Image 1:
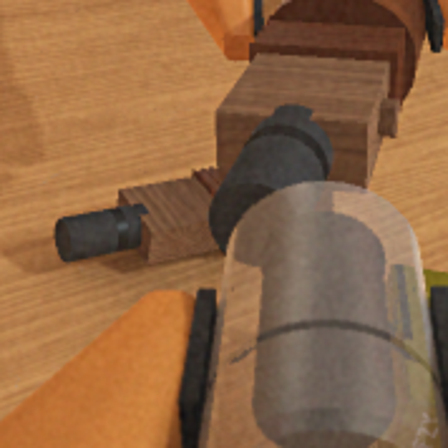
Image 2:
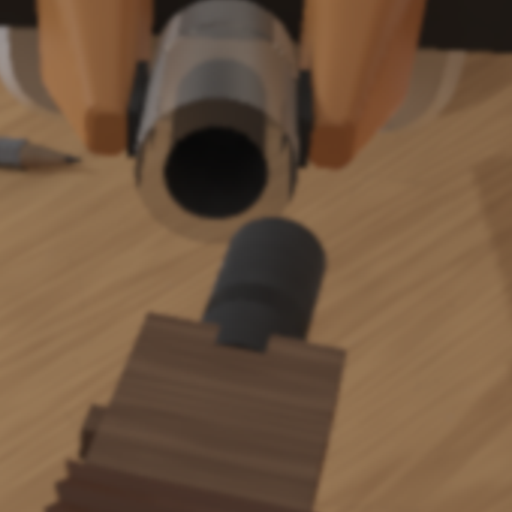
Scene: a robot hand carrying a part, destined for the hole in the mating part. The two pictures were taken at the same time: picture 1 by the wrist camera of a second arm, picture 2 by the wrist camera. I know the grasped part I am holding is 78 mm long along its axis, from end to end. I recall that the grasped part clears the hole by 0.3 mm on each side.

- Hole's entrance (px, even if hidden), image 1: [323, 263]
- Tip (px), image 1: [254, 225]
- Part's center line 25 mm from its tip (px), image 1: [298, 136]
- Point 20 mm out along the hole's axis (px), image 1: [322, 163]
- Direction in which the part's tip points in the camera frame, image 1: [-0.17, 0.34, -0.93]
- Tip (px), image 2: [277, 256]
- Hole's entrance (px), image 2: [215, 174]
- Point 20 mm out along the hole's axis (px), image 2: [208, 264]
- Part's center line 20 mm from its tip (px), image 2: [241, 368]
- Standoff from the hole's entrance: 12.0 mm
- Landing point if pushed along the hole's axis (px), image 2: [277, 202]
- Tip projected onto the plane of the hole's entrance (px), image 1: [248, 291]
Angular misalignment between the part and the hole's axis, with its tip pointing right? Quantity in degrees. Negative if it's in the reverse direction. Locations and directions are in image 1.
-11
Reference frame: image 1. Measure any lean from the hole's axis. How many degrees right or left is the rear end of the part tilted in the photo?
11° right.
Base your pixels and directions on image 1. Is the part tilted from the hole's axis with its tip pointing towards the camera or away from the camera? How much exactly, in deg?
4 degrees towards
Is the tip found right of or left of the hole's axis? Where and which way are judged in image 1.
Left
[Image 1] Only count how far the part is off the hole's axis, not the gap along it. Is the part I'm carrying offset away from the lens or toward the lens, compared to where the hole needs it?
It's offset away from the lens.
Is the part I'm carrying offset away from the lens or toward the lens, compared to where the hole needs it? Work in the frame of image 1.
It's offset away from the lens.
